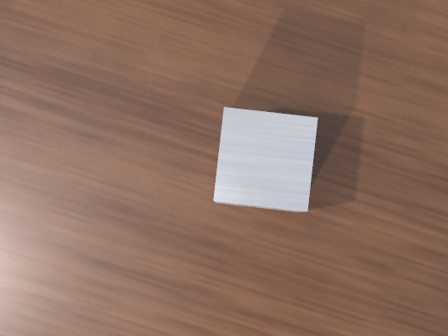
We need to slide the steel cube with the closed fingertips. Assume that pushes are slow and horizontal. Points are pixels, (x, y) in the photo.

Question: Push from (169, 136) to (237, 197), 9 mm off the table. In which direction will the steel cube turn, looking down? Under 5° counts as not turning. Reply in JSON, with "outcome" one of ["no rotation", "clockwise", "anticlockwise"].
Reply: {"outcome": "anticlockwise"}
